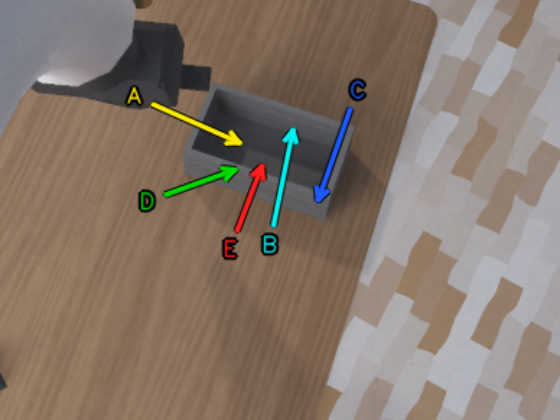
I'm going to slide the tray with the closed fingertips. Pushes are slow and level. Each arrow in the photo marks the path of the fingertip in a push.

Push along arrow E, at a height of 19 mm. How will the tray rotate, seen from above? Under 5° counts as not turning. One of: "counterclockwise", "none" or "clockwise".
none
